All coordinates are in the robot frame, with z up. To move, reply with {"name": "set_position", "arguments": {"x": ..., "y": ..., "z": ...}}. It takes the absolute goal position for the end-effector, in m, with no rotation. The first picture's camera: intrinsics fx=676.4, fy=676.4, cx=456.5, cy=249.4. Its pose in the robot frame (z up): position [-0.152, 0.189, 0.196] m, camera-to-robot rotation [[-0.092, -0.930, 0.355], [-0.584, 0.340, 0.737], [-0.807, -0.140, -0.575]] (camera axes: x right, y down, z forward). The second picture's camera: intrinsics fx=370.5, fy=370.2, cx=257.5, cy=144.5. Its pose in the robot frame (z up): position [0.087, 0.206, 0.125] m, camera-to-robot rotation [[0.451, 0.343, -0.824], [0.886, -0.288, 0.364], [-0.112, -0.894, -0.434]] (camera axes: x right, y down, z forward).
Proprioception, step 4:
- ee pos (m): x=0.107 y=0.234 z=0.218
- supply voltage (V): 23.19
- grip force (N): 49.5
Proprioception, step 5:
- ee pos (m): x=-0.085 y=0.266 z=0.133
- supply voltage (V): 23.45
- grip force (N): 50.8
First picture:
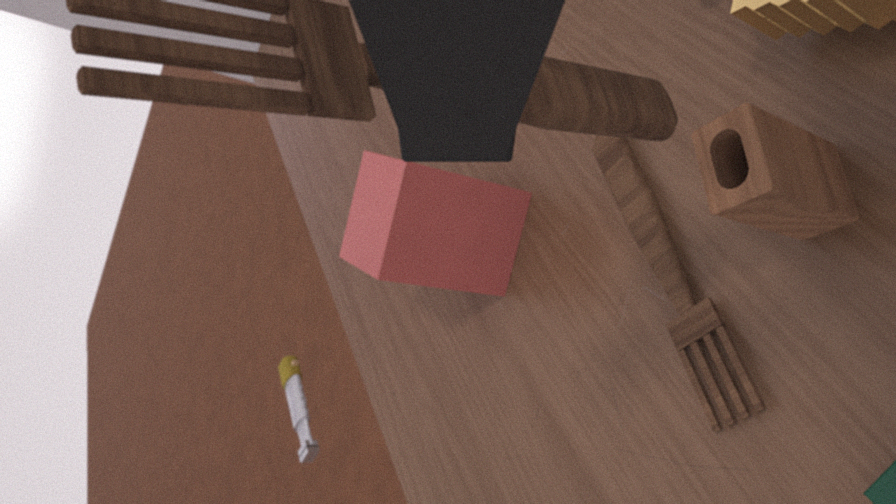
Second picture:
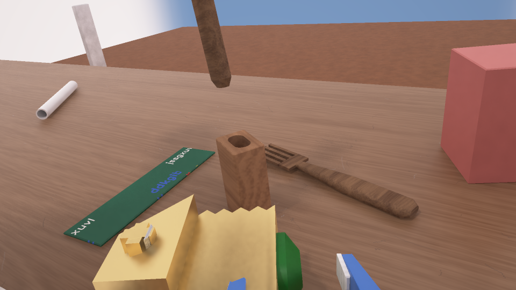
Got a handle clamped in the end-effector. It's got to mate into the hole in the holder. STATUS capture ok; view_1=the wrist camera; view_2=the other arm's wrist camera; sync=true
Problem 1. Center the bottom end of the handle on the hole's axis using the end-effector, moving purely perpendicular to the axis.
{"name": "set_position", "arguments": {"x": -0.087, "y": 0.271, "z": 0.133}}
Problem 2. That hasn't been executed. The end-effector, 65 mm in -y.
{"name": "set_position", "arguments": {"x": -0.085, "y": 0.201, "z": 0.133}}
